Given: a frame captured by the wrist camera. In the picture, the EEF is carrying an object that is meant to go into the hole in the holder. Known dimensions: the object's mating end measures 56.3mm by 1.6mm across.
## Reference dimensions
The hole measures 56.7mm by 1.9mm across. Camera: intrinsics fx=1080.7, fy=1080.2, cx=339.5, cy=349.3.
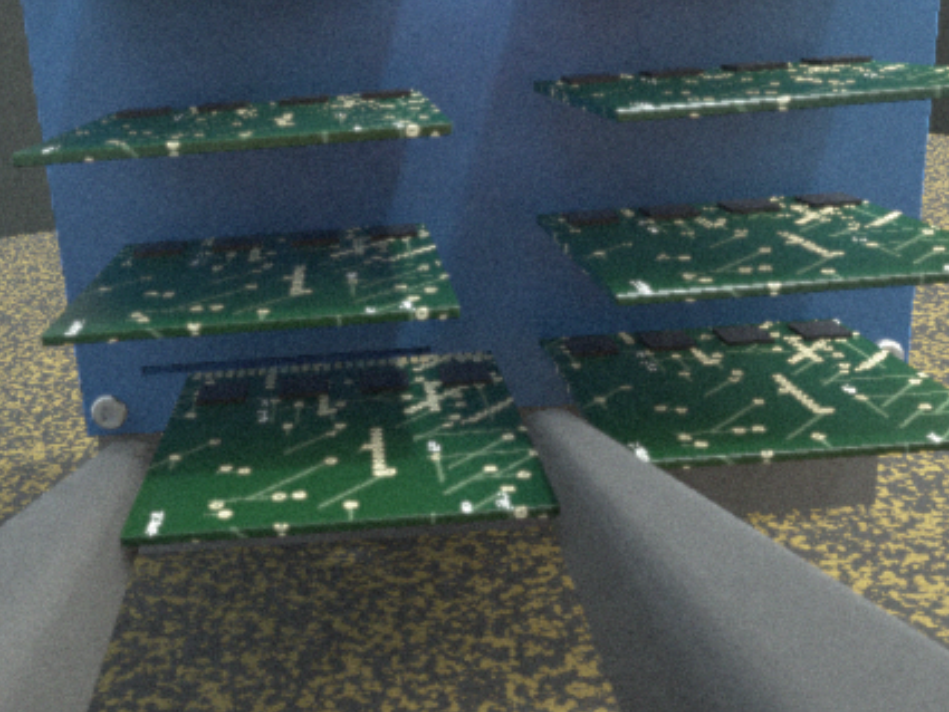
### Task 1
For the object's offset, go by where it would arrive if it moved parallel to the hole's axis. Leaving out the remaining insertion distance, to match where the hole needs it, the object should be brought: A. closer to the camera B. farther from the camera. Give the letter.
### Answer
B

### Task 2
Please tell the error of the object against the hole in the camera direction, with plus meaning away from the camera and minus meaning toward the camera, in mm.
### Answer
-3 mm

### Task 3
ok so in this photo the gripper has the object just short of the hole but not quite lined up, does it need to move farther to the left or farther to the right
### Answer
farther to the left

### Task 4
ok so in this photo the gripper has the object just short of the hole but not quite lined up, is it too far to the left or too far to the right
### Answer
too far to the right
